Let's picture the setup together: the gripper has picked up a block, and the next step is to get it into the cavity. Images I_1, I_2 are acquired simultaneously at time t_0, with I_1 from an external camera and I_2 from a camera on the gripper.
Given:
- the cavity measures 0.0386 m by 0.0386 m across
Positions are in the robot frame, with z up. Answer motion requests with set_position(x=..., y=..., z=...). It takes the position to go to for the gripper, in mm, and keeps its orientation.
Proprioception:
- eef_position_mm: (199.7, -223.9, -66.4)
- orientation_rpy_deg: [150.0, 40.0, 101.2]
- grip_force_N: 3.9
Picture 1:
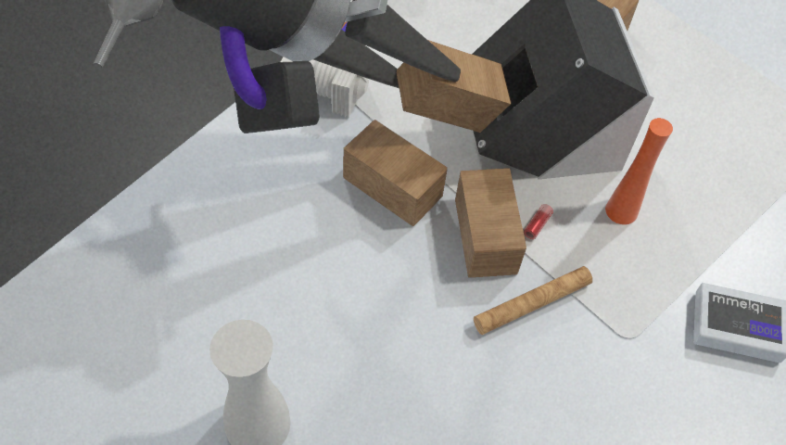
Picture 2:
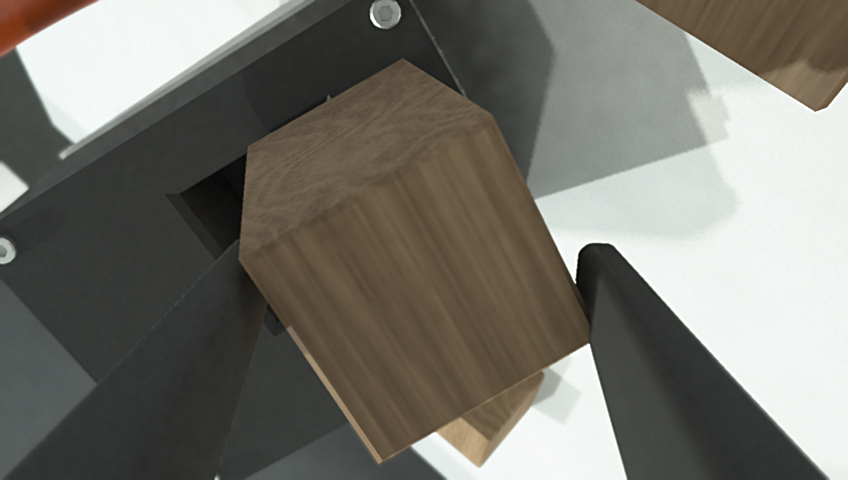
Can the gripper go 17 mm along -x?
set_position(x=182.7, y=-223.9, z=-66.4)
